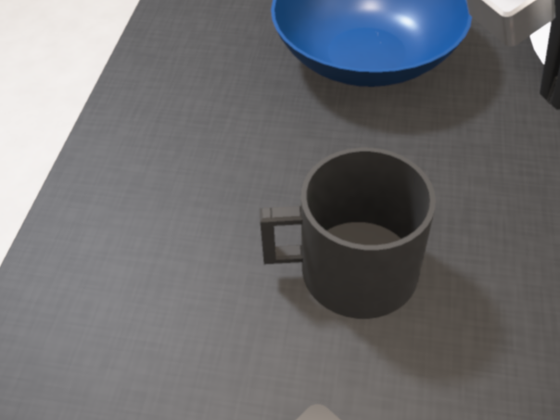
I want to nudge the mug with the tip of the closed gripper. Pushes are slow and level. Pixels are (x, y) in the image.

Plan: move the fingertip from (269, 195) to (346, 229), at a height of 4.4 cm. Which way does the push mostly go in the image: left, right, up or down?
right

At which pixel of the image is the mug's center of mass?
(354, 240)

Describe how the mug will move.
It slides along with almost no turn.
